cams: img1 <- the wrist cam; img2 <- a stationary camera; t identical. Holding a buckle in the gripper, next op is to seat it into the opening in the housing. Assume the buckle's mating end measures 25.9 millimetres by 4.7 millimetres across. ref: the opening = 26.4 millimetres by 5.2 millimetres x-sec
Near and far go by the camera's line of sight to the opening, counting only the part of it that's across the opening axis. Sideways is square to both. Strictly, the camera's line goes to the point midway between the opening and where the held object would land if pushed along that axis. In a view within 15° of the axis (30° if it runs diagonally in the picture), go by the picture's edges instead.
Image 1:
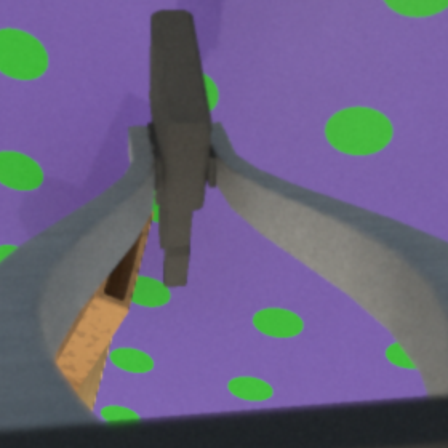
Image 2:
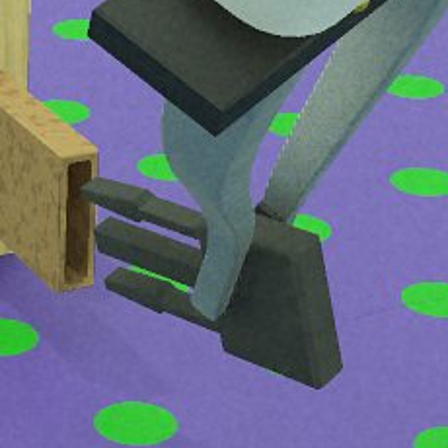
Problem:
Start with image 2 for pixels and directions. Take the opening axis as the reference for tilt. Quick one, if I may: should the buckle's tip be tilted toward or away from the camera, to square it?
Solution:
Away

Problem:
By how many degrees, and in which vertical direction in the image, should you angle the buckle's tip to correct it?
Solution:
16° up

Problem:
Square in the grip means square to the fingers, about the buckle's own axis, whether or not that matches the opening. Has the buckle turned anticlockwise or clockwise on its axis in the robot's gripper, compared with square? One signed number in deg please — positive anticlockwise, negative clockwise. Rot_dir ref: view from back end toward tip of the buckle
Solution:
0

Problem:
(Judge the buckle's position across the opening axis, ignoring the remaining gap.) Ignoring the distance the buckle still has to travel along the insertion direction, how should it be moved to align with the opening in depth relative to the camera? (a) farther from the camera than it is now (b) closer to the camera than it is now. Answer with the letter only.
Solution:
a

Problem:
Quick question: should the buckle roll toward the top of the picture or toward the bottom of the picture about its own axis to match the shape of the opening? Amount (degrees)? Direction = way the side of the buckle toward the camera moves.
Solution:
up, 16 degrees
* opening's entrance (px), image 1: [126, 251]
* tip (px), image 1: [169, 239]
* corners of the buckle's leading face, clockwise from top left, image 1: [154, 196], [175, 195], [186, 286], [163, 287]
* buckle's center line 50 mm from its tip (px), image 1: [179, 66]
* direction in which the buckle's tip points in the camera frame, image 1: [-0.03, 0.69, 0.72]
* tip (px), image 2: [102, 233]
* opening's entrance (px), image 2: [77, 223]
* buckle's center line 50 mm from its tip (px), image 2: [316, 313]
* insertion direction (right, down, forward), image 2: [-0.38, -0.44, 0.81]
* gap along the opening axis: 19.7 mm
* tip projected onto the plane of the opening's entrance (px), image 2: [54, 191]
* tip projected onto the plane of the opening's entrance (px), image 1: [139, 286]

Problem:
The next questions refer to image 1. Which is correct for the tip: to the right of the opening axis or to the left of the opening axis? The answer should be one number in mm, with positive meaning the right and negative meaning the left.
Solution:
6.9

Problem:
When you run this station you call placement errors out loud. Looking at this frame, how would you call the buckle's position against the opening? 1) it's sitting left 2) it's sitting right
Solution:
2
